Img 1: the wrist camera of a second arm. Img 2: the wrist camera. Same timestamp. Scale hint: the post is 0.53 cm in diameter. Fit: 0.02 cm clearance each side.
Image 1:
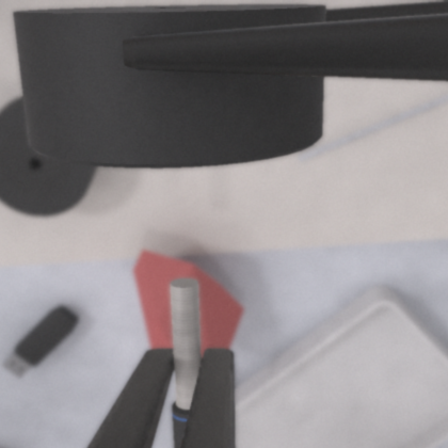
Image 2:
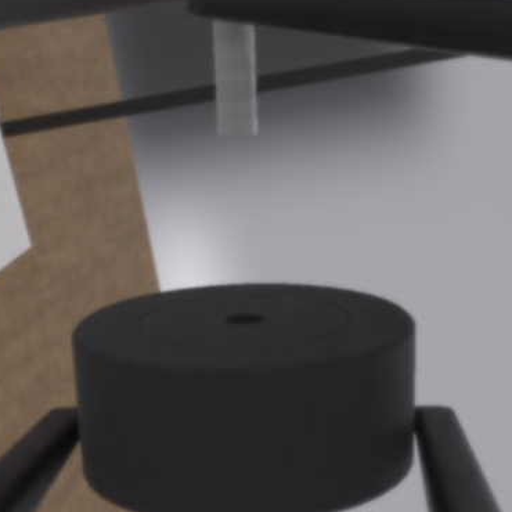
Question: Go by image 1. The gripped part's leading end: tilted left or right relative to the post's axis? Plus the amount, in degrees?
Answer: 0.0°
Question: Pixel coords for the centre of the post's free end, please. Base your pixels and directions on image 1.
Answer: (184,282)
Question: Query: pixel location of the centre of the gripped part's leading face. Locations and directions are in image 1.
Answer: (177,138)
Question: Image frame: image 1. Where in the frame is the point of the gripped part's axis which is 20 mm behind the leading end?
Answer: (171,13)
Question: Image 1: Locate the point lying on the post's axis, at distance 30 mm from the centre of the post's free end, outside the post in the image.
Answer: (176,115)
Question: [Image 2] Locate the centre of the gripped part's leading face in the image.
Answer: (244,319)
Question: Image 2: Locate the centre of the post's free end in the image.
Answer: (237,134)
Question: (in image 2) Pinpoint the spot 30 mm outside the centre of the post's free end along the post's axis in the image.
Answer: (245,344)
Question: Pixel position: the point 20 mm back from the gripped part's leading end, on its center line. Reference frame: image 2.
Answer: (249,447)
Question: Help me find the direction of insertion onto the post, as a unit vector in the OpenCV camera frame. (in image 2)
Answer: [-0.02, -0.96, -0.29]
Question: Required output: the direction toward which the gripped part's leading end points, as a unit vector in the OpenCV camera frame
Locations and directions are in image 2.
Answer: [-0.02, -0.96, -0.29]
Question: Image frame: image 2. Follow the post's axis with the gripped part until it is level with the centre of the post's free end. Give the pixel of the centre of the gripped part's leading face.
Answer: (237,134)
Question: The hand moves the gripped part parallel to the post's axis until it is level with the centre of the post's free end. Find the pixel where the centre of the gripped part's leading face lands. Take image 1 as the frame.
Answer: (184,282)
